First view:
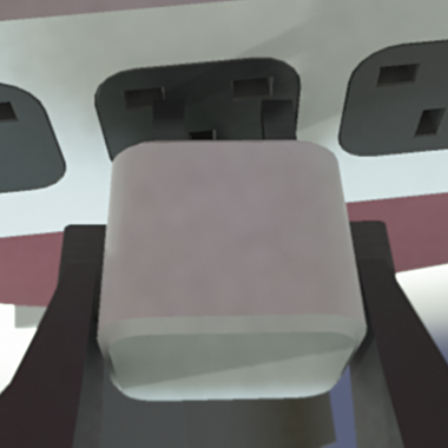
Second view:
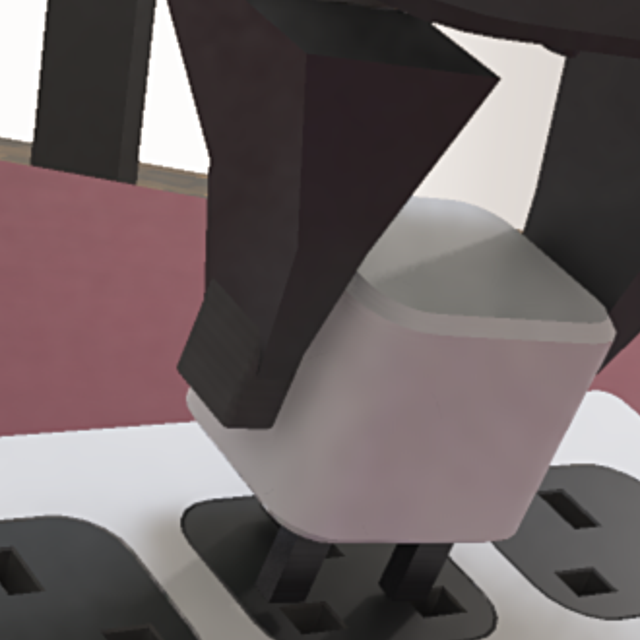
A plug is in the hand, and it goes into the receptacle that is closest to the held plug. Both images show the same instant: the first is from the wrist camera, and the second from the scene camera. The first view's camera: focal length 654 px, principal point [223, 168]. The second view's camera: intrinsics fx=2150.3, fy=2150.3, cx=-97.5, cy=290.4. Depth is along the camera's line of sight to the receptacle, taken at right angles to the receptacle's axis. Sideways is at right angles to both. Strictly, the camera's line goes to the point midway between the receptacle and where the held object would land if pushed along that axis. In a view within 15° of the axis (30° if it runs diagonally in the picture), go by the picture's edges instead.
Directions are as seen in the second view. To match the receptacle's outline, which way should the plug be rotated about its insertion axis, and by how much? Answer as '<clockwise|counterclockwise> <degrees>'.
counterclockwise 3
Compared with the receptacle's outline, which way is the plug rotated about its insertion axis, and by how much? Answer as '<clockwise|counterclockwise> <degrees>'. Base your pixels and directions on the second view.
clockwise 3
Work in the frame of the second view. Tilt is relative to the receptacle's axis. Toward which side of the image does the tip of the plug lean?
Left
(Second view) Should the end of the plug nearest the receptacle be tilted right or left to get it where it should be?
right
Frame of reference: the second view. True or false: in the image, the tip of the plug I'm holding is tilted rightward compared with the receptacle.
False
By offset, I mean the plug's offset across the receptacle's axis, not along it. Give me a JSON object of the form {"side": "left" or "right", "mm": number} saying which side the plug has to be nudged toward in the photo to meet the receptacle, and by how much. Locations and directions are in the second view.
{"side": "right", "mm": 4.8}
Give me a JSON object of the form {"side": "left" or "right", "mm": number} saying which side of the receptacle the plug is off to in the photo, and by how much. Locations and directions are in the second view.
{"side": "left", "mm": 4.8}
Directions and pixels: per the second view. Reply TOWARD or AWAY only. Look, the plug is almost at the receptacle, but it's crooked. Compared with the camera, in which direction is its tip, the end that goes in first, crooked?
TOWARD
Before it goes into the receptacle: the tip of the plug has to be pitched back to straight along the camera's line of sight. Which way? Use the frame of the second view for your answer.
Away from the lens
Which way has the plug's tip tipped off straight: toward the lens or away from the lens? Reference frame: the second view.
Toward the lens, by 3°.
